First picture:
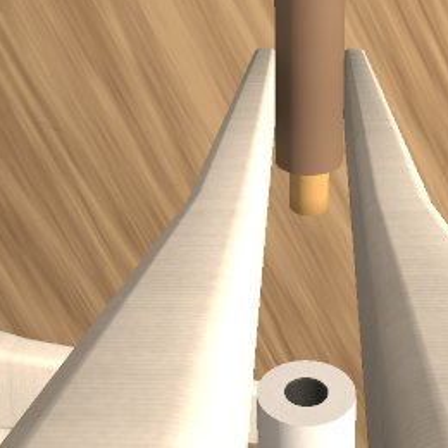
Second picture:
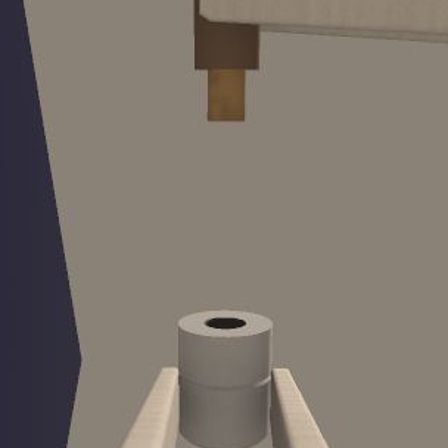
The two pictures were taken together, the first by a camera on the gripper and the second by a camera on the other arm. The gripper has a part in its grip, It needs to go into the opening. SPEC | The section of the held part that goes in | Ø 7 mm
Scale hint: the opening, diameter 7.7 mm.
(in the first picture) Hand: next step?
It's lined up and straight, so guide it straight in.
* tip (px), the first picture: (308, 206)
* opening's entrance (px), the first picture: (306, 391)
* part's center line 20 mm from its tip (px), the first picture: (309, 102)
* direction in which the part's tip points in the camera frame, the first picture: [0.00, 0.96, 0.28]
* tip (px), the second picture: (226, 121)
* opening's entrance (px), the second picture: (225, 323)
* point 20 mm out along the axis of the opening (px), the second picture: (226, 223)
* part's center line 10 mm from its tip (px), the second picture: (226, 63)
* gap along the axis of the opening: 39 mm
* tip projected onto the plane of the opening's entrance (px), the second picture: (224, 322)
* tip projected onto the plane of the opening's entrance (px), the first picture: (307, 391)
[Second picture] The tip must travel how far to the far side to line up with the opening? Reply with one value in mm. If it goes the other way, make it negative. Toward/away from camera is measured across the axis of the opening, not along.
0
